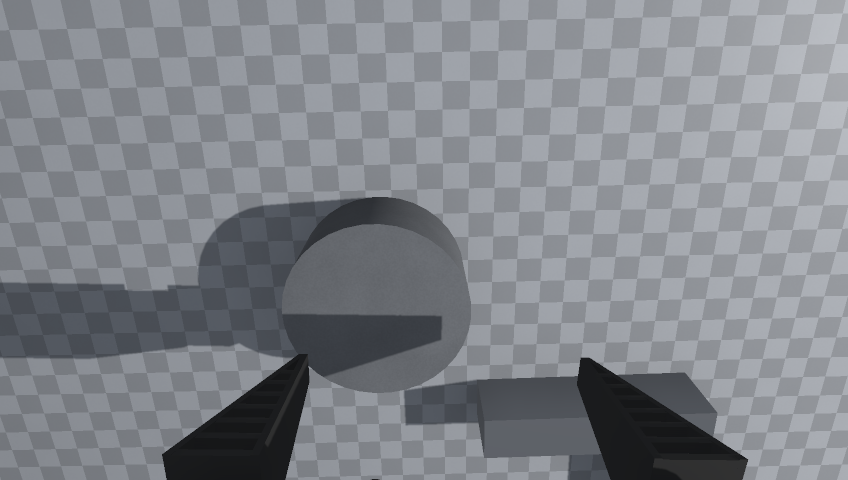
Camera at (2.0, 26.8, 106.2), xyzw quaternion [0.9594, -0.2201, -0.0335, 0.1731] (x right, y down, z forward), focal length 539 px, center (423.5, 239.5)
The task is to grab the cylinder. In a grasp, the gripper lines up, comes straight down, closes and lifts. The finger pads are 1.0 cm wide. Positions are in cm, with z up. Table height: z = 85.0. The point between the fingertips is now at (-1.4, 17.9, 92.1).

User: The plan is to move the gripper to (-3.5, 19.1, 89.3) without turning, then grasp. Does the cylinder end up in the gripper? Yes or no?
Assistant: No

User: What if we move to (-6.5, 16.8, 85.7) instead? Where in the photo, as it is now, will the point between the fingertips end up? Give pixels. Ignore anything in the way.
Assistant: (343, 348)
